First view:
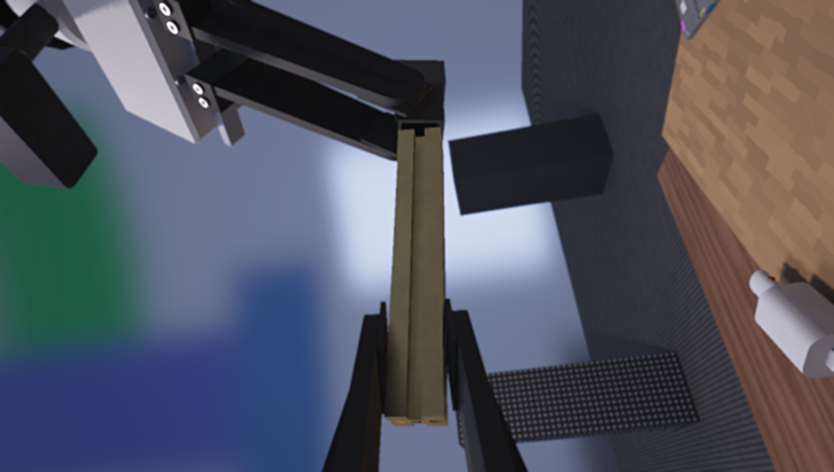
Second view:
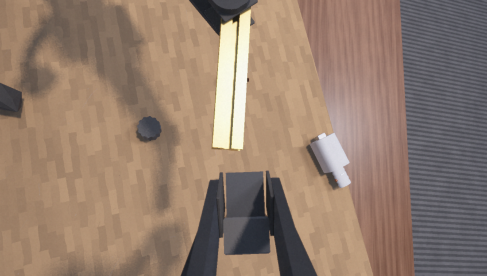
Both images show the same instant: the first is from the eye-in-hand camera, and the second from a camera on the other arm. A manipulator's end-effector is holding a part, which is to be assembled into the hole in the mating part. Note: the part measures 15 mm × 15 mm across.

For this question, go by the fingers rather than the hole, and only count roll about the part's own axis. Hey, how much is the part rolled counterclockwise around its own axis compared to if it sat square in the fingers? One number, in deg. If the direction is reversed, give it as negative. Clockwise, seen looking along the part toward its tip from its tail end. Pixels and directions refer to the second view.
7
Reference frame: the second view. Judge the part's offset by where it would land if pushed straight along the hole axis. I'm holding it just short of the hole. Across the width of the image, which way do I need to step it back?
To the right.
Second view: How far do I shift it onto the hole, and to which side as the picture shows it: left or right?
9.0 mm to the right
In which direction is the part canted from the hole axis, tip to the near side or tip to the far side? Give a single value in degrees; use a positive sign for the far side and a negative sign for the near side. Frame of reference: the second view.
2
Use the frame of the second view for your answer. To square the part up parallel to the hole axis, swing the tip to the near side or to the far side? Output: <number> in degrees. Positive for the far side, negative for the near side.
-2
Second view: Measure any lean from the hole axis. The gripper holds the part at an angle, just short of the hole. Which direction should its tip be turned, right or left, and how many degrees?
Right, 5 degrees
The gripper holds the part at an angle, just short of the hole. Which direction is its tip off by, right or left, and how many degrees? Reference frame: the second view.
Left, 5 degrees
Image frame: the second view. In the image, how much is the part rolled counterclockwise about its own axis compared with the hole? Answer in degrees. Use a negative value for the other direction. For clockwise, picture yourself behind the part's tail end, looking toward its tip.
9
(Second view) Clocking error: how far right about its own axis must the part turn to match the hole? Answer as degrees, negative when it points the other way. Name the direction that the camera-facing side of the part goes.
-9
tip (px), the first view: [422, 143]
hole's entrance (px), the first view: [420, 138]
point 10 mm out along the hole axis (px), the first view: [421, 155]
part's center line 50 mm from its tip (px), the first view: [420, 264]
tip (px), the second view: [226, 149]
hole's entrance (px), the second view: [244, 172]
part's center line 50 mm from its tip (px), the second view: [232, 57]
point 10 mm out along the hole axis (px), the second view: [243, 153]
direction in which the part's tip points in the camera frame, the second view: [-0.06, 0.99, -0.12]
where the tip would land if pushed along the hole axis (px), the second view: [226, 173]
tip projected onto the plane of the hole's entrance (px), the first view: [421, 120]
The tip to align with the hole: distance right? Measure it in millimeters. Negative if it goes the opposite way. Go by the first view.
-0.4
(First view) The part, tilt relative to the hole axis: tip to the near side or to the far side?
near side
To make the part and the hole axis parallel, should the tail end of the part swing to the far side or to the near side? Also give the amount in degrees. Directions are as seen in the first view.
near side, 5°
